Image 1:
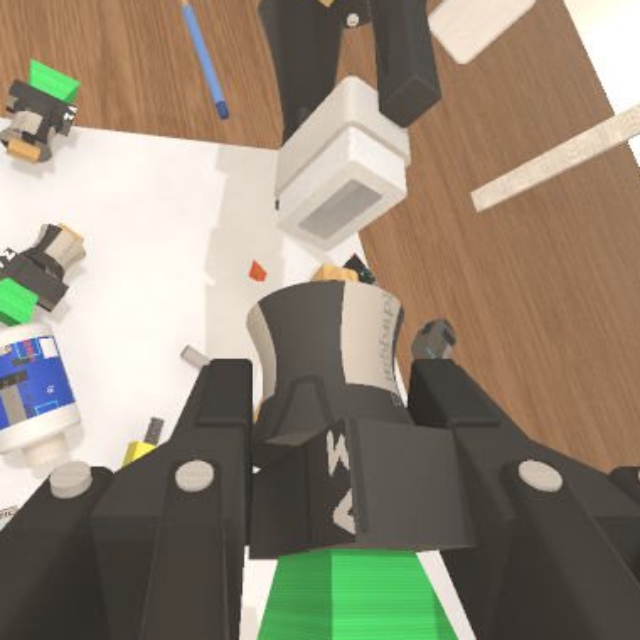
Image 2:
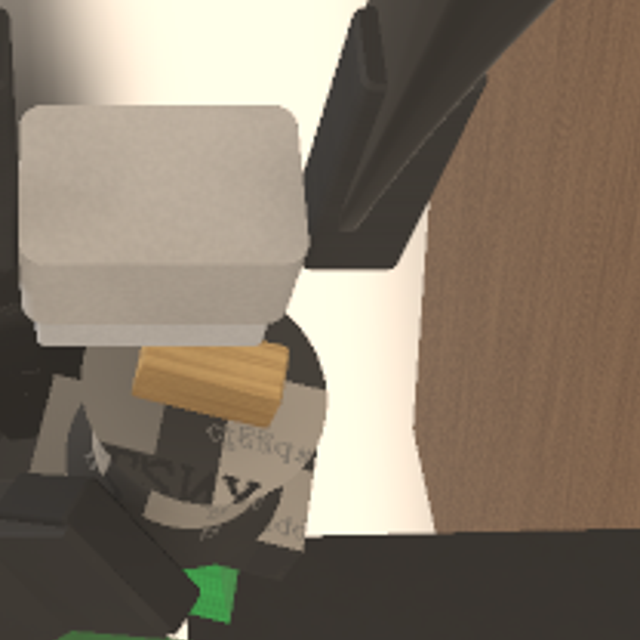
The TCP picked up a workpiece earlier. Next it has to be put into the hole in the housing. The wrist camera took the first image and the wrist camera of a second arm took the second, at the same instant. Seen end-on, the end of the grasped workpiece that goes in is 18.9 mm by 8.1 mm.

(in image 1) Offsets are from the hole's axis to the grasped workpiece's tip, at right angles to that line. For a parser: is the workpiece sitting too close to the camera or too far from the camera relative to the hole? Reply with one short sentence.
It is too far from the camera.
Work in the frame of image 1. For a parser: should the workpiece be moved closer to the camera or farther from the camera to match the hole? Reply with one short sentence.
It should be moved closer to the camera.
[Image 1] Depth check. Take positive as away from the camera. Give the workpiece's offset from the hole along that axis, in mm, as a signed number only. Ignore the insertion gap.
+10
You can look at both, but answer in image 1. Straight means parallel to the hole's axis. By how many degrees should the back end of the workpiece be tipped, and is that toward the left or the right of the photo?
5°, toward the left.
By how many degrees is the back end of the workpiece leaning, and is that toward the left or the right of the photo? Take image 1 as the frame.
5°, toward the right.
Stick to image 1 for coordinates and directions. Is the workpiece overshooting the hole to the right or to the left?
left
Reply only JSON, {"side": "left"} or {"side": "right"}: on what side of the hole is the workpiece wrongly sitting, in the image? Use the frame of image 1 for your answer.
{"side": "left"}
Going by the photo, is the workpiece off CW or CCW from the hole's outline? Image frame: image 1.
It's off 13° CCW.
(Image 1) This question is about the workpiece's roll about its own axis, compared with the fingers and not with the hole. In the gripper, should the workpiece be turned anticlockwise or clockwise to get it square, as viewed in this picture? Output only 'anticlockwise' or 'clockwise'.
anticlockwise
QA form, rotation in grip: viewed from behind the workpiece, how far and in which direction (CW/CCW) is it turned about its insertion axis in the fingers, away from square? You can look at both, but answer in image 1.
20° CW
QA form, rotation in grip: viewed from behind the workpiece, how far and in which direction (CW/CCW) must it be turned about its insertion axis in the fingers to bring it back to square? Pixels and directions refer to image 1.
20° CCW
